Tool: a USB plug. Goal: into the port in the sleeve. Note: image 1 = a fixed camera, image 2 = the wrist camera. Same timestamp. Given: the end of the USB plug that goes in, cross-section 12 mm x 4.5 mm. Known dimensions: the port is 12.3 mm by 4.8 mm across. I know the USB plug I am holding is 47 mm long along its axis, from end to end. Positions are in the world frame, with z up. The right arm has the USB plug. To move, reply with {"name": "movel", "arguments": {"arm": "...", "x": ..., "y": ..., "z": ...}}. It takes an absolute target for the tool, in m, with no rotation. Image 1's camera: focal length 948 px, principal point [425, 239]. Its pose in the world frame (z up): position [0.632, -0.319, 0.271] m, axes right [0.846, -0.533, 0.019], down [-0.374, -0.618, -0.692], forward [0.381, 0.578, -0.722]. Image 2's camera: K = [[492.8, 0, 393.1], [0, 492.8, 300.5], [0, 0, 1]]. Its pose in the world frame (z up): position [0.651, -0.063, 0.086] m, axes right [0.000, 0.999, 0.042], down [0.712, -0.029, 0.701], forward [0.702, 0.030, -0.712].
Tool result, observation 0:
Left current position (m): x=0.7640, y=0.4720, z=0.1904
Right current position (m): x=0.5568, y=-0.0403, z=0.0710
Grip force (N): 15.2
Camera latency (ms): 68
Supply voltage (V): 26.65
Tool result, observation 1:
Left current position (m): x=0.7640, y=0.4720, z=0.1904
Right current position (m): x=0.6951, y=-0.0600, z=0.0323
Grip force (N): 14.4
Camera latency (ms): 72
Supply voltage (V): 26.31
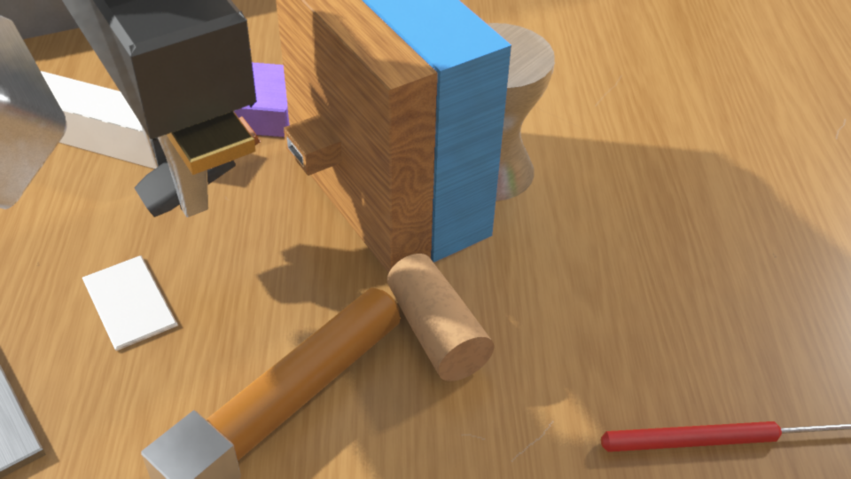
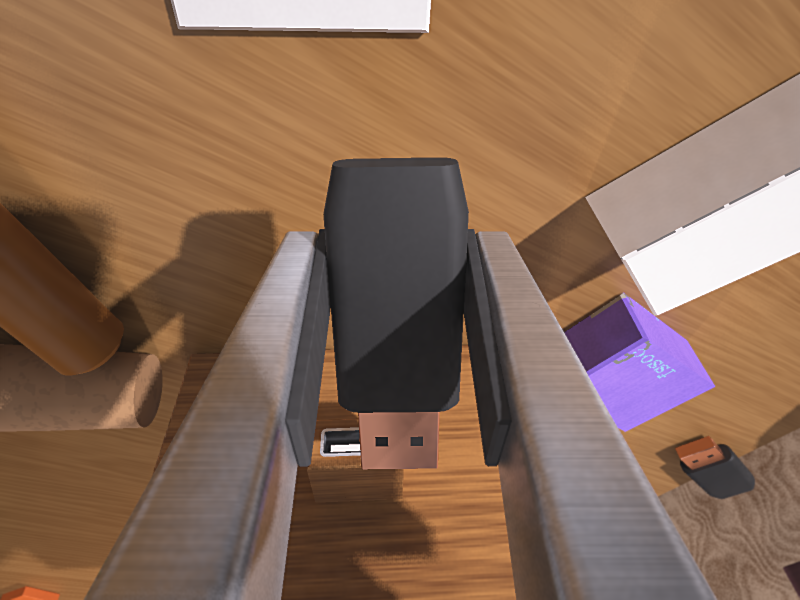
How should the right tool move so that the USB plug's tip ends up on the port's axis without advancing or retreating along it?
{"name": "movel", "arguments": {"arm": "right", "x": 0.6951, "y": -0.0679, "z": 0.0214}}
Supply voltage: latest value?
26.31 V
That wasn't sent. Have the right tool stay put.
{"name": "movel", "arguments": {"arm": "right", "x": 0.6951, "y": -0.0600, "z": 0.0323}}
